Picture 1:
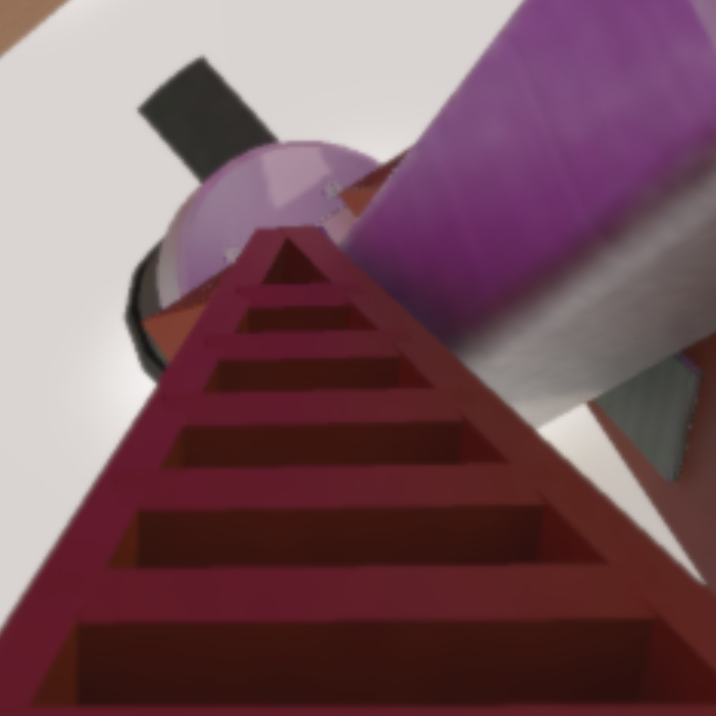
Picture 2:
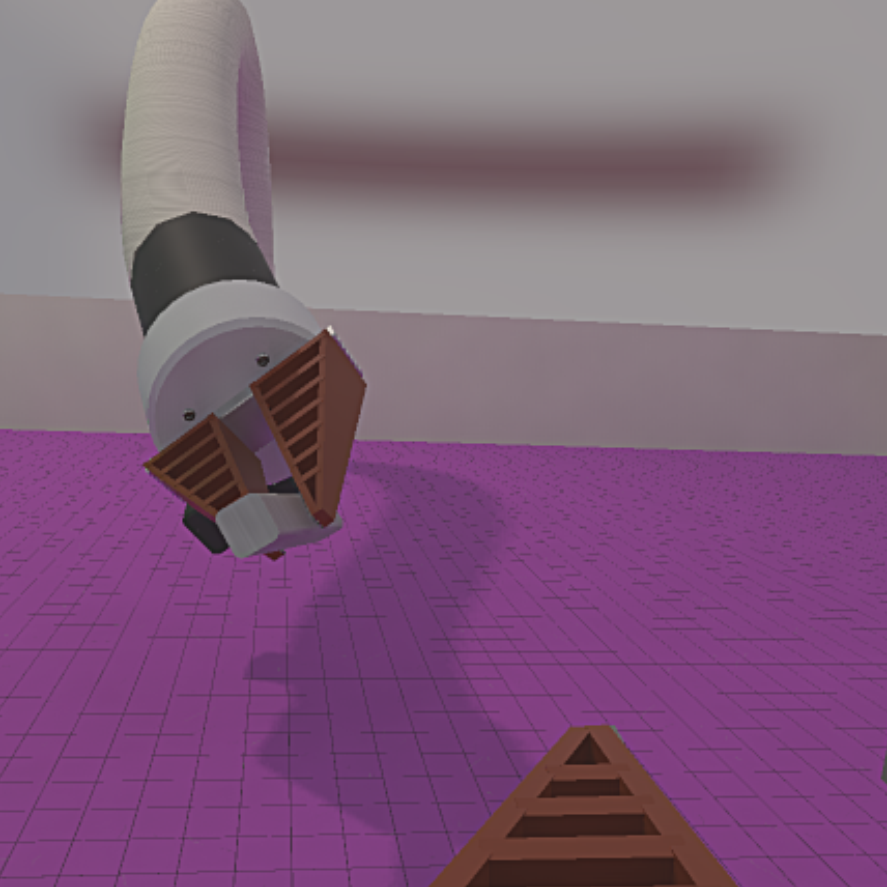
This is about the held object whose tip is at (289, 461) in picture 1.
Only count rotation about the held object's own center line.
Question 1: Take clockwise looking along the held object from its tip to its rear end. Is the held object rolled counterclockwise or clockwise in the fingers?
clockwise
